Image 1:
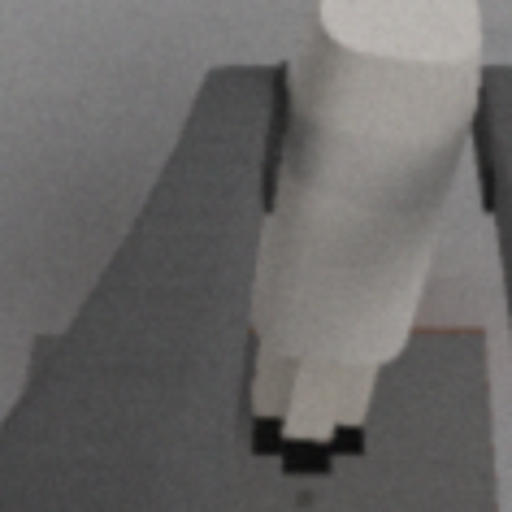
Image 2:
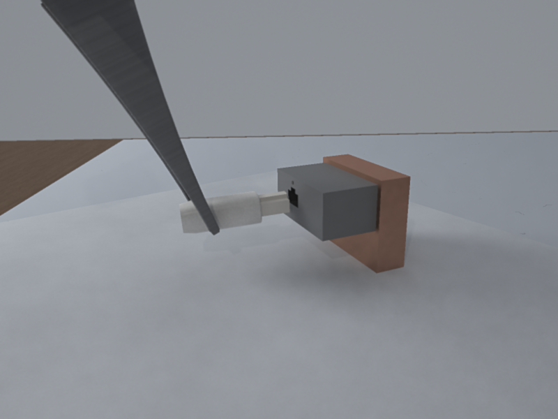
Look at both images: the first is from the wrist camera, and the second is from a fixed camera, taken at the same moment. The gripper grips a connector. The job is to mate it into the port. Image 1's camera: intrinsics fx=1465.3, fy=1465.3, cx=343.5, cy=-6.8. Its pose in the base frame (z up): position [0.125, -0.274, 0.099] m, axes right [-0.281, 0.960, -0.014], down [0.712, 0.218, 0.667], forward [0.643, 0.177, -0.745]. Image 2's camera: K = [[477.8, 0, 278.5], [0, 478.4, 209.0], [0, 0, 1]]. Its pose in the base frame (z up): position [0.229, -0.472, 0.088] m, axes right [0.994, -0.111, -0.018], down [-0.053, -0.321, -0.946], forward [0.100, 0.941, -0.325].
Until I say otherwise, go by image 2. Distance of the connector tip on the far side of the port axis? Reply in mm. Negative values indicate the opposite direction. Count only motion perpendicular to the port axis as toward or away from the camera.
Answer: 0.6
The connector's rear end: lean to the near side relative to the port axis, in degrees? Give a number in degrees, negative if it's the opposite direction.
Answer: -11.0
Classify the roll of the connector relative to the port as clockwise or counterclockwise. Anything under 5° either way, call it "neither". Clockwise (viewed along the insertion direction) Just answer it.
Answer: neither
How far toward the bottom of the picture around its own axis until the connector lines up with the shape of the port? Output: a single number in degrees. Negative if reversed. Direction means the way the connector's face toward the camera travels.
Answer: 0.0
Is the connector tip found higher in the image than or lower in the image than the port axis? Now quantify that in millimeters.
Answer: lower, 1.5 mm
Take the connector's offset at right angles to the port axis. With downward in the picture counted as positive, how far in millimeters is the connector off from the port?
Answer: +1.5 mm
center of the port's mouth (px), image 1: (308, 427)
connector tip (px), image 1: (307, 395)
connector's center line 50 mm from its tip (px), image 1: (392, 44)
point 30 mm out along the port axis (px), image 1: (297, 252)
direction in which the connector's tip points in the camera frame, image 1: [-0.16, 0.77, 0.61]
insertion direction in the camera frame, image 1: [0.02, 0.74, 0.67]
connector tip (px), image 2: (287, 202)
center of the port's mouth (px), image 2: (293, 198)
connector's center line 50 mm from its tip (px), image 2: (189, 217)
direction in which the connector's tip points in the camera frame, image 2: [0.97, -0.15, 0.19]
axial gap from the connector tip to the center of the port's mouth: 3.5 mm
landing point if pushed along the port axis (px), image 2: (293, 201)
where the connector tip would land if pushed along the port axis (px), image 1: (308, 413)
